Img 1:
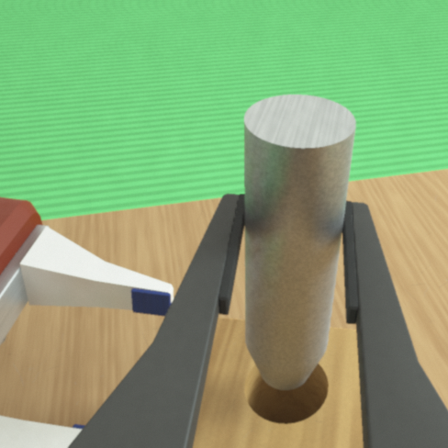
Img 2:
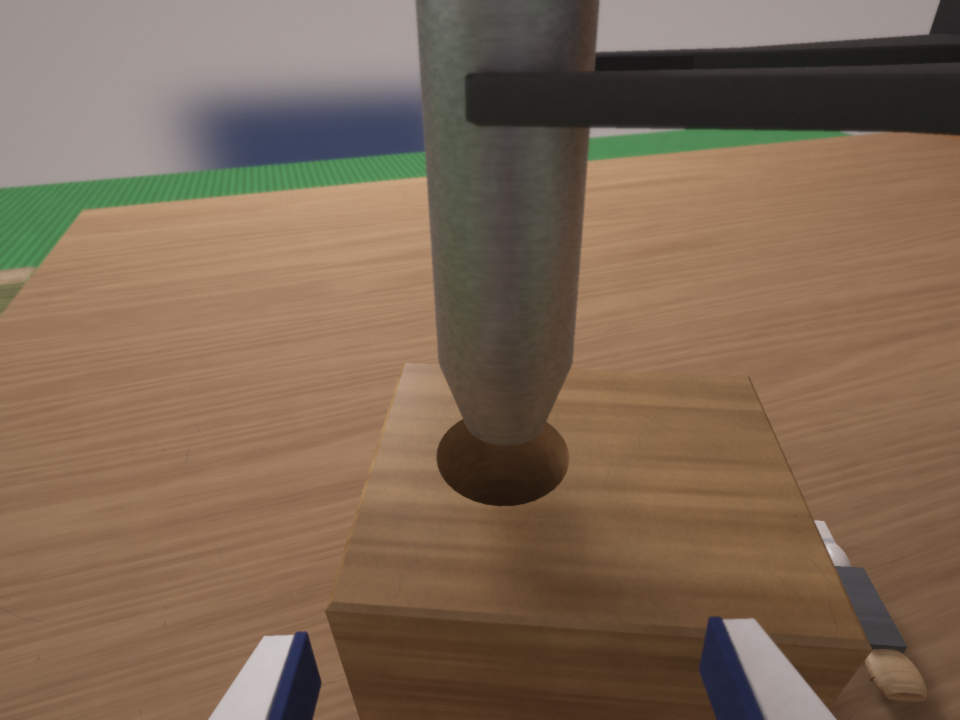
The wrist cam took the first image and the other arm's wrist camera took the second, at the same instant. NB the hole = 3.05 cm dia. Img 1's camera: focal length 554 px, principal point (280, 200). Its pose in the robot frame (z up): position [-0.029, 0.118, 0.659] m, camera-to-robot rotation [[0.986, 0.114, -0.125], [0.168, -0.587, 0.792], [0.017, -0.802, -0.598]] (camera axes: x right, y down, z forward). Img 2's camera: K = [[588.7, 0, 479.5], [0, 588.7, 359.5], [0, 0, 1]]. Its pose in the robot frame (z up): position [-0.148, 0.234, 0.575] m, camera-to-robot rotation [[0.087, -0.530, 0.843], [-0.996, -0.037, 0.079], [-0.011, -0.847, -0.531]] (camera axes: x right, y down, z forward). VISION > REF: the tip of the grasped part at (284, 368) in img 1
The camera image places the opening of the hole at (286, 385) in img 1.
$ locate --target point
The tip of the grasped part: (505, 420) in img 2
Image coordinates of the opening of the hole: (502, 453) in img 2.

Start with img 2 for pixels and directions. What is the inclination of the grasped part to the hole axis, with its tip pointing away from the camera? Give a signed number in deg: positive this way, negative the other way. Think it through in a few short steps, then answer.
Tip at (505, 420)
50 mm back along its center line: (506, 191)
If it were straight, that would be at (507, 201)
The difference has a component of 10.6 px away from the camera
At about 2.18 px/mm, that's 10.6 / 2.18 = 4.9 mm
Its tail end leans asin(4.9 / 50) = 6° that way, so its tip points towards the camera
=> -6
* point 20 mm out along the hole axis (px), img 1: (283, 349)
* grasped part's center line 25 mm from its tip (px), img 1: (287, 320)
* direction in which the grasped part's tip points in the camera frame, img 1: [-0.03, 0.80, 0.59]
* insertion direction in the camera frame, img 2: [0.02, 0.80, 0.60]
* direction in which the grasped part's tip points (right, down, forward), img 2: [0.02, 0.86, 0.52]
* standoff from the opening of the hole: 10.4 mm
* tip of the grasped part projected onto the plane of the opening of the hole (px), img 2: (504, 453)
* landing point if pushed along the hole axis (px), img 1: (286, 386)
